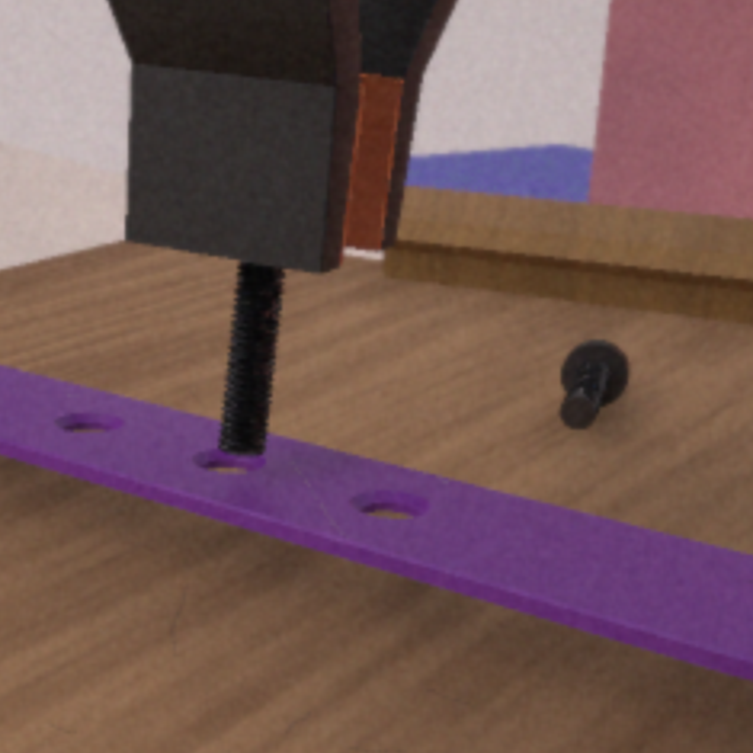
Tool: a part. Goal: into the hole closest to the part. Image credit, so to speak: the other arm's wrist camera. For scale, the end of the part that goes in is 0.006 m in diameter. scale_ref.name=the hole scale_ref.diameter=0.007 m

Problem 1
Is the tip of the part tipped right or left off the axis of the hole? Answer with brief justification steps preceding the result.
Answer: Tip at [241, 449]
20 mm back along its center line: [259, 287]
If it were straight, that would be at [247, 287]
The difference has a component of 11.5 px right
At about 8.58 px/mm, that's 11.5 / 8.58 = 1.3 mm
Its top leans asin(1.3 / 20) = 4° that way, so its tip points left
Answer: Left
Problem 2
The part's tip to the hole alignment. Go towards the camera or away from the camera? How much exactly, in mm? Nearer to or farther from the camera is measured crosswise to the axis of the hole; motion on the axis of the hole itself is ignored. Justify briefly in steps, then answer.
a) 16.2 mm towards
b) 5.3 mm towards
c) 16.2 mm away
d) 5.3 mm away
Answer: Tip at [241, 449], hole at [228, 460]
Gap along the axis ≈ 3.2 mm
Pushed straight in, it lands at [240, 474]
Its miss has a component of 13.8 px towards the camera
Scale that way ≈ 2.6 px/mm
Offset = 13.8 / 2.6 = 5.3 mm
Answer: d
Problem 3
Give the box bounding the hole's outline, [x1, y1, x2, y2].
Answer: [201, 451, 256, 469]
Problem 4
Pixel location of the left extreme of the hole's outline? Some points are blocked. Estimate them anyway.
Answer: [201, 459]
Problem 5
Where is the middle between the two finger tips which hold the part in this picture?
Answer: [263, 243]
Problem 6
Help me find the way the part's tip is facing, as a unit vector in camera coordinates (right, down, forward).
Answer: [-0.07, 0.94, 0.34]
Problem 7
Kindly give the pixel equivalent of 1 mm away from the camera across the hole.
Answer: 2.5
